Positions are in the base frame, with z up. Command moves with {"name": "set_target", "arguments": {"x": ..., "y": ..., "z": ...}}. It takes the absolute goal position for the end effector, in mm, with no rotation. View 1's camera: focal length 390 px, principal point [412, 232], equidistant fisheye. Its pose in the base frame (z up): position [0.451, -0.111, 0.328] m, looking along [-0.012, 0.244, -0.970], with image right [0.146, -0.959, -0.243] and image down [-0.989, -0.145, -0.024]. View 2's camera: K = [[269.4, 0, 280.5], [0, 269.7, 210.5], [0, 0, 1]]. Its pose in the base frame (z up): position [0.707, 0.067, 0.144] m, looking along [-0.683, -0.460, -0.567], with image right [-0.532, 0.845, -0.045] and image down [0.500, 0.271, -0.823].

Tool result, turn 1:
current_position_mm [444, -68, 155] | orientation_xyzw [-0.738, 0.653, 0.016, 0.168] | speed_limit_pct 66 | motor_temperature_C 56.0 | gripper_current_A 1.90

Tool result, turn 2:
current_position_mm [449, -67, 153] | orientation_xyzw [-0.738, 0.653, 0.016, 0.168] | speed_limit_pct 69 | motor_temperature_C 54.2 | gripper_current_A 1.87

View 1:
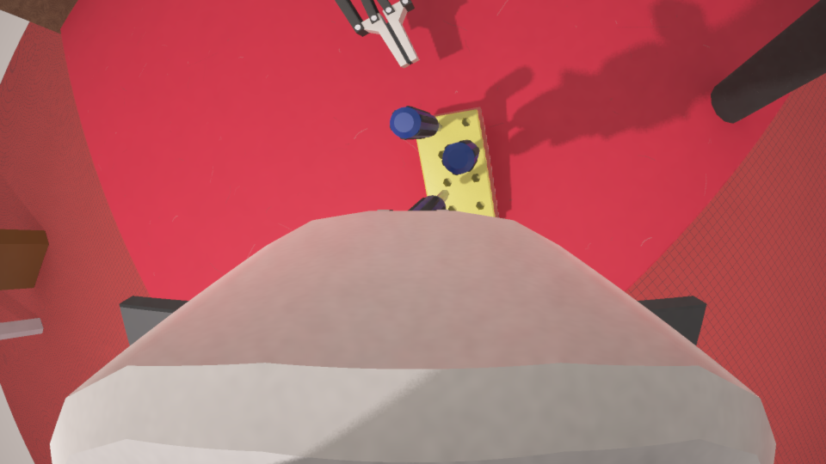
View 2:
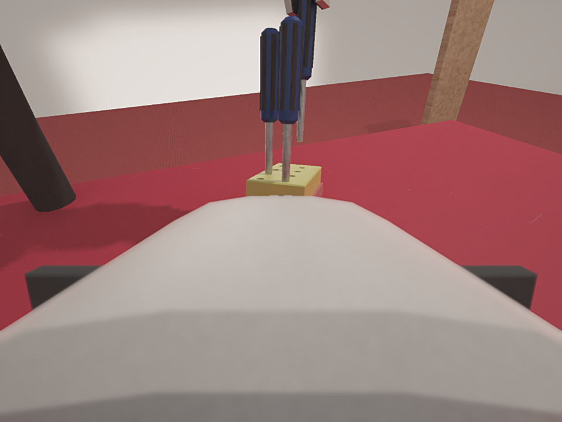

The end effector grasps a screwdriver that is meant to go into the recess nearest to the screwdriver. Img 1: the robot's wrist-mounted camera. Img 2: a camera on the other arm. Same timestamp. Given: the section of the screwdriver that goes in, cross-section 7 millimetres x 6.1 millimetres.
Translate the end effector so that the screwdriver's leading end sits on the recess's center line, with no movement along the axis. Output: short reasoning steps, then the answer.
Now at [449, -67, 153]
Move by [5, 2, 1]
x: 449 + 5 = 454
y: -67 + 2 = -65
z: 153 + 1 = 154
Final answer: {"name": "set_target", "arguments": {"x": 454, "y": -65, "z": 154}}

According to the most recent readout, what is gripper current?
1.87 A
